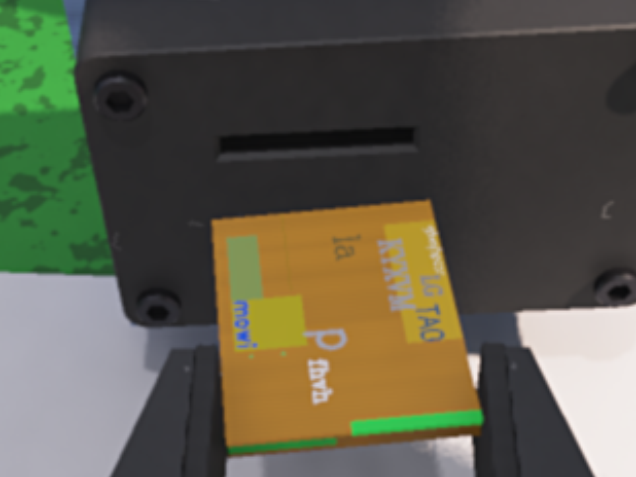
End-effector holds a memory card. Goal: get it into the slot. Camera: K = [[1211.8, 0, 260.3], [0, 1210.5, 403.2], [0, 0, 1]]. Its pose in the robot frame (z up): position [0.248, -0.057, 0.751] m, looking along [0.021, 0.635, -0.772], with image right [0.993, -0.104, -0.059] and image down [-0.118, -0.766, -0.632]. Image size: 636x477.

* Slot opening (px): (316, 143)
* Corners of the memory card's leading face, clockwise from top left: (212, 219), (429, 199), (428, 214), (213, 233)
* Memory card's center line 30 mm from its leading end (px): (352, 424)
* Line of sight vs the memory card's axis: 41.1°
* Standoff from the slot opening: 21.7 mm
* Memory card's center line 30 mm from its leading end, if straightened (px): (331, 429)
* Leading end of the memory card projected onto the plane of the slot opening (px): (314, 96)
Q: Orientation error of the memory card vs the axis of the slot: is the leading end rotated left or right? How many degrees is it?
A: Left, 3.8°
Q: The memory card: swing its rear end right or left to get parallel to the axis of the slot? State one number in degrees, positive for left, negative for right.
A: 3.8
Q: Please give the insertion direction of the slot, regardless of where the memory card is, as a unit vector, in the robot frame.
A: [0.10, 0.99, 0.00]
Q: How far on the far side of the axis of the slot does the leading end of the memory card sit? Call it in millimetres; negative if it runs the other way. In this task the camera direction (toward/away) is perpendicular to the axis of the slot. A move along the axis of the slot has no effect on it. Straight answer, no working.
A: -7.2
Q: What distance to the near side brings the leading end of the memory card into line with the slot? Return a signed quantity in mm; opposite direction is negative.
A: -7.2
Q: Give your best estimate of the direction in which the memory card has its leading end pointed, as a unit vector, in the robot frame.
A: [0.04, 1.00, -0.02]
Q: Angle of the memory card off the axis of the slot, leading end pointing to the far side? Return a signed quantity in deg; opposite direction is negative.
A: 1.0
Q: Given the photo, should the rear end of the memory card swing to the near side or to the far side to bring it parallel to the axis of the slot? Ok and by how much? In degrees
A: Far side, 1.0°
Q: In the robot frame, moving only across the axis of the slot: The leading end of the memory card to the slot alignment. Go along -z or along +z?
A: -z
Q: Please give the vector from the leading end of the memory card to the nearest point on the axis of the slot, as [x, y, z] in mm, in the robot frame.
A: [0.0, 0.0, -7.2]
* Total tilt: 3.9°
